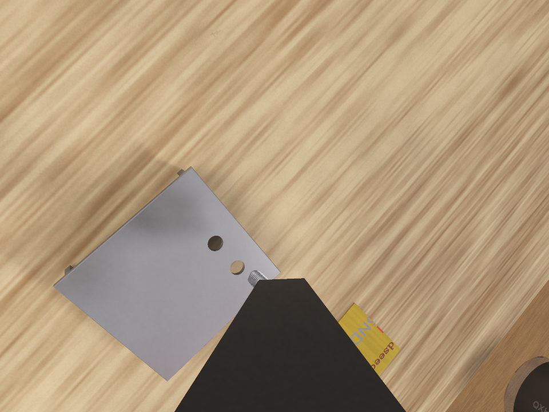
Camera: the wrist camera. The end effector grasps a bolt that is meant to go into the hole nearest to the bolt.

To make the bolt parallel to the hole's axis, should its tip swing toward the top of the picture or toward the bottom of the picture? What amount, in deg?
Can't tell exactly from this view: somewhere between 21° up and 14° down. I'd look again from closer, or from another side.

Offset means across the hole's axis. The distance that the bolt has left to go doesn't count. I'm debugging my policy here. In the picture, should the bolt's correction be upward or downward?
Upward

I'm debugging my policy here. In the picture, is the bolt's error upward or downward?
Downward

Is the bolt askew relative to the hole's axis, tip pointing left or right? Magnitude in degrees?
Can't tell exactly from this view: probably between 20° left and 15° right. A closer look or another angle would help.

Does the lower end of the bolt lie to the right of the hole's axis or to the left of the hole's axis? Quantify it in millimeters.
4.5 mm right

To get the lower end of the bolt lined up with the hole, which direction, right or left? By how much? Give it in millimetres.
4.5 mm left
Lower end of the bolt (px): (254, 277)
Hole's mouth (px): (215, 243)
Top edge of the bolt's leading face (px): (254, 270)
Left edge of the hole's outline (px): (207, 244)
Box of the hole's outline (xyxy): [207, 235, 223, 251]
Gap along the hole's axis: 35.6 mm
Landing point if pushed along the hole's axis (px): (225, 249)
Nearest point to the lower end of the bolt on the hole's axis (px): (243, 270)
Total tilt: 0°
